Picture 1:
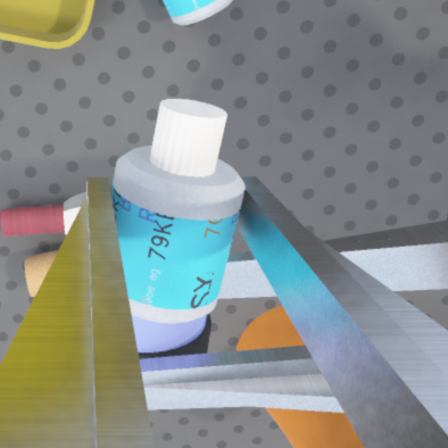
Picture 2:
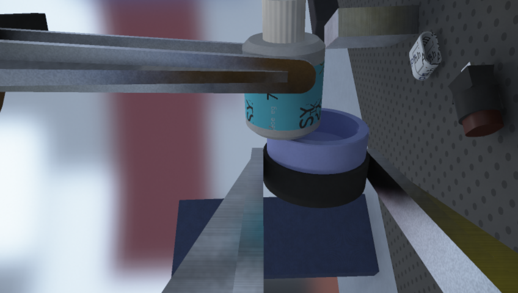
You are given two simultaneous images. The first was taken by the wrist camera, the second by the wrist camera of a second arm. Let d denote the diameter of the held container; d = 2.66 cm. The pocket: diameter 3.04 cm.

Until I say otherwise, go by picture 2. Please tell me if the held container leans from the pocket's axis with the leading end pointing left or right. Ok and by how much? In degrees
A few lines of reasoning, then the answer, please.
Leading end at x=282, y=125
30 mm back along its center line: x=283, y=40
If it were straight, that would be at x=285, y=39
The difference has a component of 1.8 px left
At about 3.11 px/mm, that's 1.8 / 3.11 = 0.6 mm
Its tail end leans asin(0.6 / 30) = 1° that way, so its leading end points right
=> right, 1°
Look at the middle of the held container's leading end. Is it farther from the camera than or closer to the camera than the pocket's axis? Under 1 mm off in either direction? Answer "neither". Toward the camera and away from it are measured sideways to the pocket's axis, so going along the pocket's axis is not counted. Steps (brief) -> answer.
Picture 2: leading end at x=282, y=125, pocket at x=317, y=123
Picture 1: leading end at x=155, y=293, pocket at x=132, y=268
Let g be the gap along the axis, d the offset away from picture 2's camera, and s the offset to the right in picture 2
s ≈ -12.6 mm
In picture 2 it looks -1.3 mm out along the axis: 0.93 g + 0.37 d + 0.02 s = -1.3
In picture 1 it looks 5.4 mm across the axis (right is positive): -1.0 d - 0.02 s = 5.4
Solving: g = 0.9 mm, d = -5.1 mm
=> closer
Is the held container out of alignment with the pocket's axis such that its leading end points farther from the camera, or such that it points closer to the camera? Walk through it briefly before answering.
If it were straight, the held container would be seen about 68° from end-on
It's seen about 63° from end-on
Its tail end leans 68 - 63 = 5° closer to the camera, so its leading end points farther from the camera
=> farther
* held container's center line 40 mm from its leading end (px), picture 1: x=190, y=121
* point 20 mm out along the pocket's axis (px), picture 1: x=141, y=191
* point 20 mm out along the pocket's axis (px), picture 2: x=321, y=70
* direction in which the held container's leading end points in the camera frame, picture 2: [0.02, 0.87, 0.50]
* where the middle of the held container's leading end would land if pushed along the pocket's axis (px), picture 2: x=282, y=127
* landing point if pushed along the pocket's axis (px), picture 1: x=154, y=297
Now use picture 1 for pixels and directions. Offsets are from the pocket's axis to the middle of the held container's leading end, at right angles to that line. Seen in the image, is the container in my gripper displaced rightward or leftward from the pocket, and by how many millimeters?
Rightward, 5.7 mm
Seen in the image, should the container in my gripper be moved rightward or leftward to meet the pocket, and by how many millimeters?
Leftward, 5.7 mm
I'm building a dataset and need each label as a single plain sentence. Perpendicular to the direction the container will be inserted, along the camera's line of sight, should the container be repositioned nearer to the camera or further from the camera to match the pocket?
It should be repositioned further from the camera.
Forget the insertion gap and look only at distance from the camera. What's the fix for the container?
Move it away from the camera.
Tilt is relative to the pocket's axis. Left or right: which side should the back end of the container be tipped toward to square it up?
Left
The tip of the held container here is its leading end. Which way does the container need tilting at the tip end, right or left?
Right
